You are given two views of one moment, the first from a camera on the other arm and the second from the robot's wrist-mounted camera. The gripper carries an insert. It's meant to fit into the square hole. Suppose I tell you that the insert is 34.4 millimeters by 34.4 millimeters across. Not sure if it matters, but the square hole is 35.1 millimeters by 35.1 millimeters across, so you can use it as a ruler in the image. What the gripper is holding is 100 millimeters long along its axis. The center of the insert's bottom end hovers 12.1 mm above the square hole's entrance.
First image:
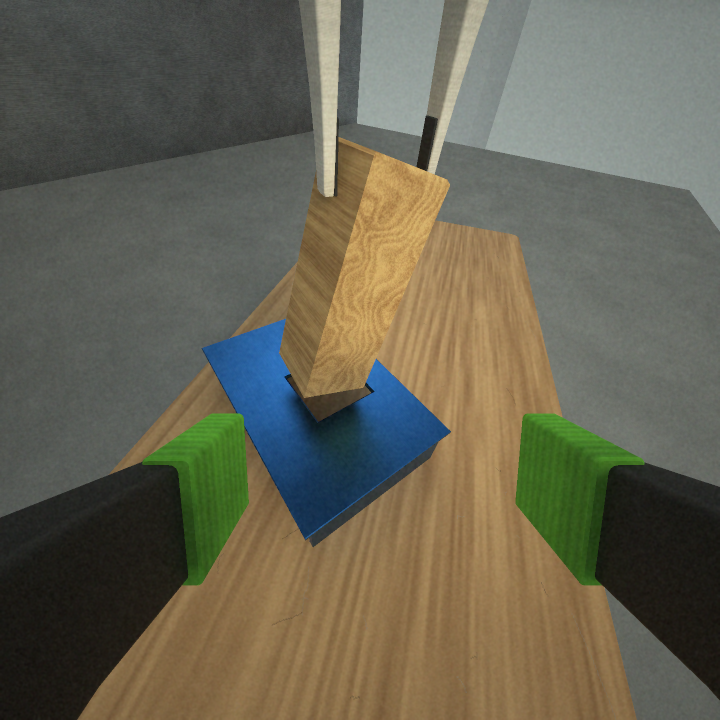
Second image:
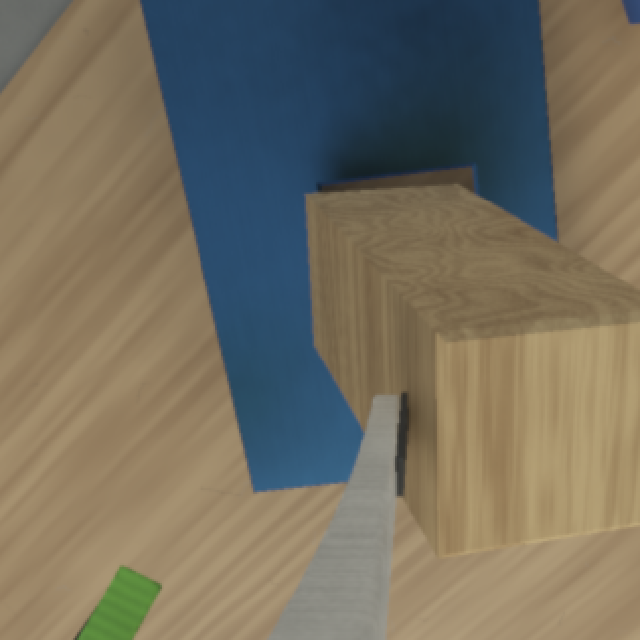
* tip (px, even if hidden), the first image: [320, 372]
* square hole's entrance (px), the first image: [328, 384]
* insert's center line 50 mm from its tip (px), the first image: [347, 286]
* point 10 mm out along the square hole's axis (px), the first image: [329, 372]
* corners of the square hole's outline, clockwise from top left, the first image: [286, 377], [337, 354], [372, 391], [318, 420]
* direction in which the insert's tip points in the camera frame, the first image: [-0.31, 0.78, 0.55]
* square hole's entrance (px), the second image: [406, 250]
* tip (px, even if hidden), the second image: [384, 263]
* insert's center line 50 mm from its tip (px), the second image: [449, 330]
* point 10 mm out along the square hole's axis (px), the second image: [405, 262]
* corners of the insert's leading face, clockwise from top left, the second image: [310, 197], [451, 188], [451, 324], [318, 337]
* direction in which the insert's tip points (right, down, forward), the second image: [-0.29, -0.37, 0.88]
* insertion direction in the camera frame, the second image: [0.00, -0.42, 0.91]
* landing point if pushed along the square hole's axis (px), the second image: [386, 248]
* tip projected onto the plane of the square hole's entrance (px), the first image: [320, 386]
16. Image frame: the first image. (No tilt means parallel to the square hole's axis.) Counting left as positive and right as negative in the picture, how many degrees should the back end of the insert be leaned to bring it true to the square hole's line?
14.3°
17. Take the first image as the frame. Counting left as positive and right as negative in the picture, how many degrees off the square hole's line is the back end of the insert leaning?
-14.3°
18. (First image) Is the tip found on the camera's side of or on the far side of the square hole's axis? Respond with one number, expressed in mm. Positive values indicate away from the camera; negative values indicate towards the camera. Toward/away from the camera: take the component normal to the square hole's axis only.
-1.6
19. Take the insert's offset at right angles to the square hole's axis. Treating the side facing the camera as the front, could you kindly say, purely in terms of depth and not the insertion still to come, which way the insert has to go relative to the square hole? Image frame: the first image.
Toward the back
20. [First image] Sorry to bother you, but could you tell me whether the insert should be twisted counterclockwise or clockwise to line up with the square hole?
Counterclockwise
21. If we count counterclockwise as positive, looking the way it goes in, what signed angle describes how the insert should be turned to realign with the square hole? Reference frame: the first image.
7.1°
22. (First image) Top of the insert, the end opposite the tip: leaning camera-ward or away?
Away
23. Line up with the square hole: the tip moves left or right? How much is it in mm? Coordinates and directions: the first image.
right, 4.5 mm
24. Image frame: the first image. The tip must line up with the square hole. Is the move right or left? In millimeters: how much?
right, 4.5 mm
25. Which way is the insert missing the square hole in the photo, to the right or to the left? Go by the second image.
It's missing it to the left.
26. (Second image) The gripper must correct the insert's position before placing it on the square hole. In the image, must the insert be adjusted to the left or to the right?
To the right
